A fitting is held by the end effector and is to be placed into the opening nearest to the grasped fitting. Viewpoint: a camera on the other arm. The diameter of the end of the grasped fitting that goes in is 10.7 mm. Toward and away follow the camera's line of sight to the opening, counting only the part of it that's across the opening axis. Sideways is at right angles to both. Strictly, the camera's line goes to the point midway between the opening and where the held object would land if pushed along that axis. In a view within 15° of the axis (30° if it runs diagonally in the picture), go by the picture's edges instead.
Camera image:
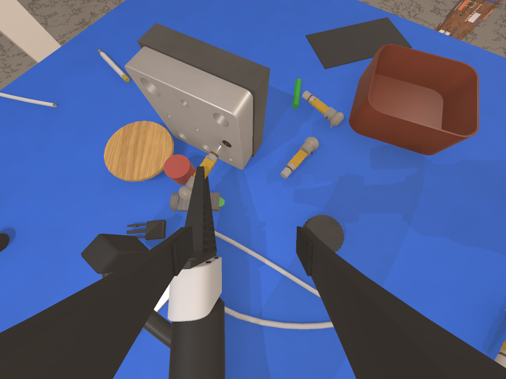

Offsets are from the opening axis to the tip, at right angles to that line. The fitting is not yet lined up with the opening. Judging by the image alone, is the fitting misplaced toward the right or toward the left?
Toward the left
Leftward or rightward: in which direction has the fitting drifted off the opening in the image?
Leftward
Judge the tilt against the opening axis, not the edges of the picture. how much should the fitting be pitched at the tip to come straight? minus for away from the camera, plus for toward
-3.7°
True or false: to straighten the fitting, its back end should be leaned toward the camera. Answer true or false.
true
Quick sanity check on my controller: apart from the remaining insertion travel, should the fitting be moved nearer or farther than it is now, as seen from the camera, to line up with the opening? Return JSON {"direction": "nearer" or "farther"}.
{"direction": "nearer"}
